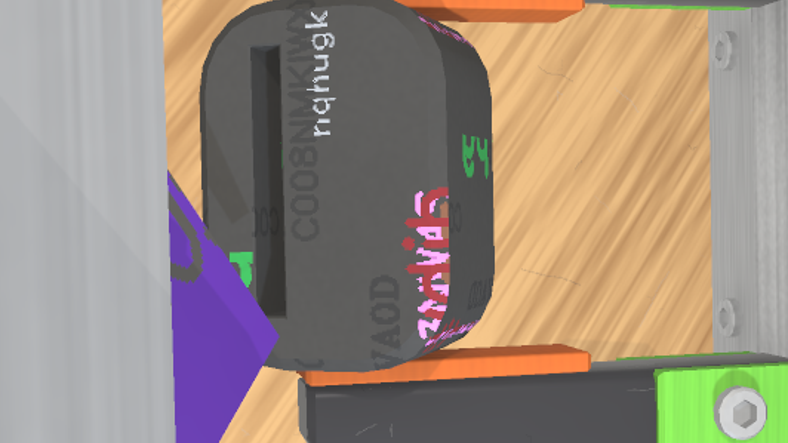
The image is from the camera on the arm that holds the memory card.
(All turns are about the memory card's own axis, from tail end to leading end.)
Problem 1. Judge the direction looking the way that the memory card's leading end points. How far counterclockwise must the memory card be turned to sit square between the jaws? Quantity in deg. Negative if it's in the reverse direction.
-23
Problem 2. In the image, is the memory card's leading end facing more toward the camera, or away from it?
Away
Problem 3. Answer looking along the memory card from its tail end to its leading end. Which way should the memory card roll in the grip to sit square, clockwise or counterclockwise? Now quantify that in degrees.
23° clockwise
